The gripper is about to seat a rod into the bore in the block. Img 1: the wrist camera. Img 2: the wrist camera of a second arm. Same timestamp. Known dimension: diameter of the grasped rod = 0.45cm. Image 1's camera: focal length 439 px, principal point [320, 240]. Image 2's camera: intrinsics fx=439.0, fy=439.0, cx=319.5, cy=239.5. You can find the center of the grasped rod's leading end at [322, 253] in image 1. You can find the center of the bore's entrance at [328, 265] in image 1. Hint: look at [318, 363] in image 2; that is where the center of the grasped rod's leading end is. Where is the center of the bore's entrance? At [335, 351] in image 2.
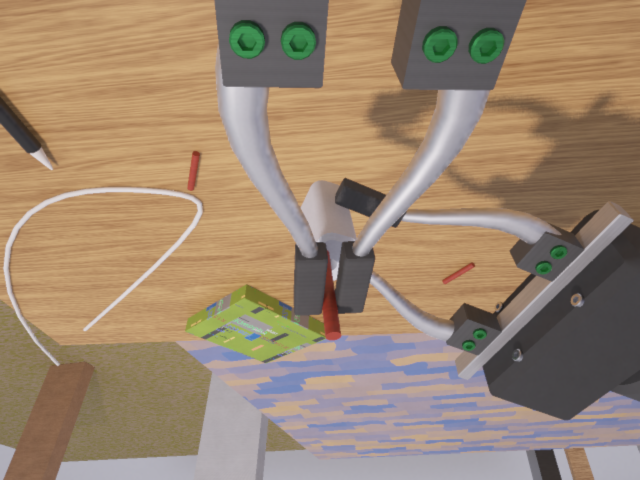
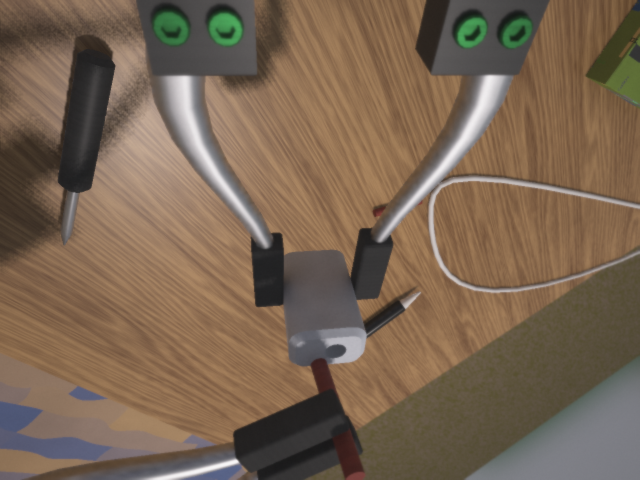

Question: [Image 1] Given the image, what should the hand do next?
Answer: Swing the rod's tail end 7° to the near side, pivoting on its tip. Move the rod 1.4 mm right and 5.9 mm to the far side. Then push it straight in.
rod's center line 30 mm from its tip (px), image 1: [333, 333]
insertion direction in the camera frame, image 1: [-0.09, -0.63, 0.77]
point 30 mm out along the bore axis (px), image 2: [359, 466]
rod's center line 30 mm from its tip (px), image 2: [354, 473]
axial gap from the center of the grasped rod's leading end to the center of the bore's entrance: 0.4 mm
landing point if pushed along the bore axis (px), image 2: [318, 362]
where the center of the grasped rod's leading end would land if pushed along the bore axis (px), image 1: [322, 252]
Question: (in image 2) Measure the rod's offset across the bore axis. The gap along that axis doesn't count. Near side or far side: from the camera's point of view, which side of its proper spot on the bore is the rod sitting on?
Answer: Far side
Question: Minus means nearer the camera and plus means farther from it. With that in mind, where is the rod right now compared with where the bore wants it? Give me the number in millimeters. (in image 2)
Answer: +3.3 mm
